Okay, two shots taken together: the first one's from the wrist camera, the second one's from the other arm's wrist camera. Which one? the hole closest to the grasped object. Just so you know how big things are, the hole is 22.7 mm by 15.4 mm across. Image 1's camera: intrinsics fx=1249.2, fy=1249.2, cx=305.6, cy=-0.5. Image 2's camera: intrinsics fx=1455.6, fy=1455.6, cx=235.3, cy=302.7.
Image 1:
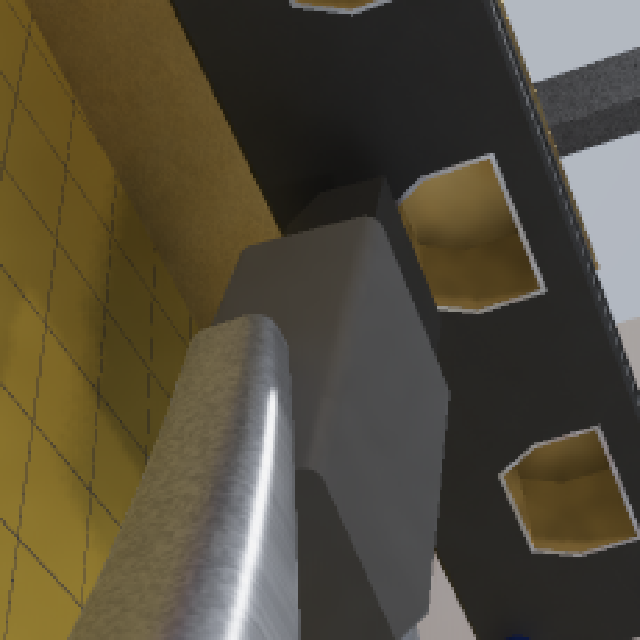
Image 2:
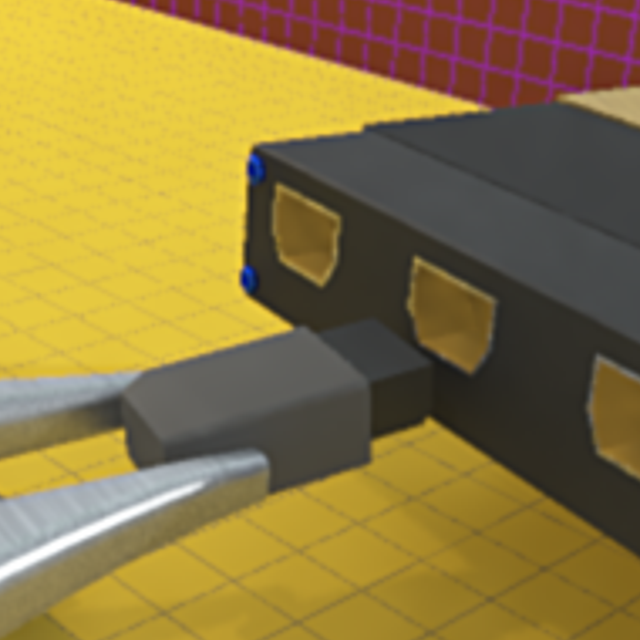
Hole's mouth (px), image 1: (462, 243)
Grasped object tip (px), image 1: (360, 260)
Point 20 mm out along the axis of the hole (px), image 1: (481, 338)
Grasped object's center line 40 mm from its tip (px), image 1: (311, 467)
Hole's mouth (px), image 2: (449, 319)
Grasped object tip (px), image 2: (404, 373)
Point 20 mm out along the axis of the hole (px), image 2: (363, 337)
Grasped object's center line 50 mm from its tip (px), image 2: (165, 443)
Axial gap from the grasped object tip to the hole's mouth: 4.8 mm
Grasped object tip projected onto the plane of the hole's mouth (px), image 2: (423, 369)
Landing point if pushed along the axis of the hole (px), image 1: (359, 239)

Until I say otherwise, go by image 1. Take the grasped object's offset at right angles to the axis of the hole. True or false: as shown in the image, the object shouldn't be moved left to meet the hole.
True

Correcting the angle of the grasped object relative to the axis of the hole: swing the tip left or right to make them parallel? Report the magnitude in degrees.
Left, 9°

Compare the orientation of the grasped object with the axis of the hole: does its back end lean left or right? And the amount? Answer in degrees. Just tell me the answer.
Left, 9°

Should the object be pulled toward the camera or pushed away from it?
pushed

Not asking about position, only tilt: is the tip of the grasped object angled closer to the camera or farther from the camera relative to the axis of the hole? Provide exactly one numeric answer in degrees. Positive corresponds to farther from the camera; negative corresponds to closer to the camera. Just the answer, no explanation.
5

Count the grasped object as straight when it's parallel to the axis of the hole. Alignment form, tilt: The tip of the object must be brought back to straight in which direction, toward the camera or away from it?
The tip must be brought back 5° toward the camera.

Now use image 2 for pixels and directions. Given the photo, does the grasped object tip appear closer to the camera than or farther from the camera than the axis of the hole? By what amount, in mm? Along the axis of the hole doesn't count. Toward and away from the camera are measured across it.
Farther, 11.3 mm

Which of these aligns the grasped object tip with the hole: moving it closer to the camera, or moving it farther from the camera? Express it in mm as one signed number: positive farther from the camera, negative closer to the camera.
-11.3

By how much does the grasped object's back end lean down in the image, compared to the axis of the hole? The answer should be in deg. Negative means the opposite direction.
4

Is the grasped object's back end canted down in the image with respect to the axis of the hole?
Yes
